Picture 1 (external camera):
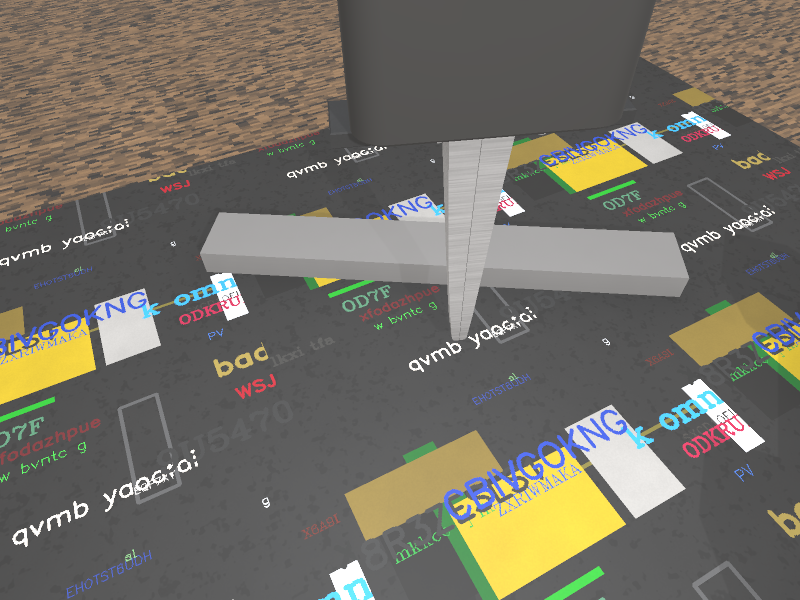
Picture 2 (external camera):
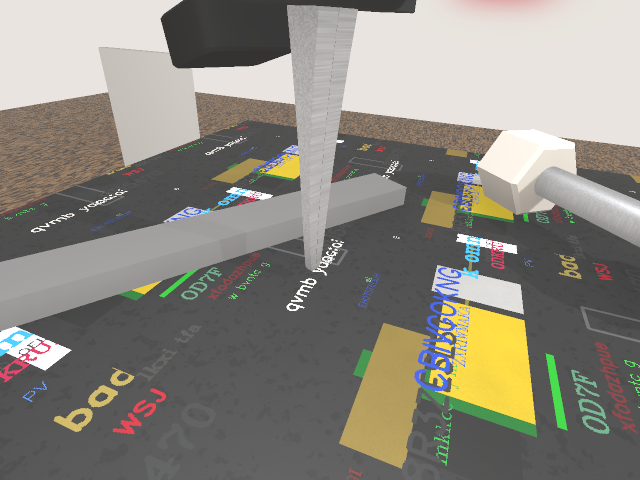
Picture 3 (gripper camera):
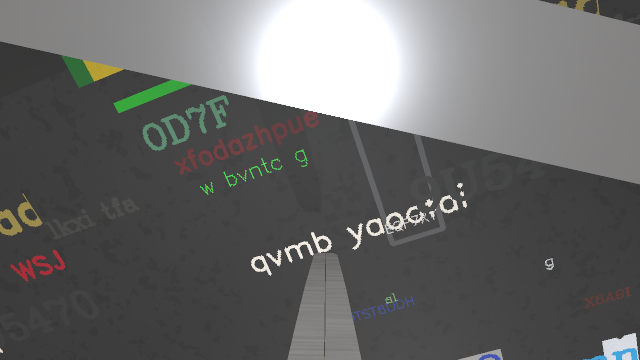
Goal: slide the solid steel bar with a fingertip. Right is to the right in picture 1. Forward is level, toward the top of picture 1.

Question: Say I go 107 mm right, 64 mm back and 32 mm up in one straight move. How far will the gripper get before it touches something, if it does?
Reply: All the way
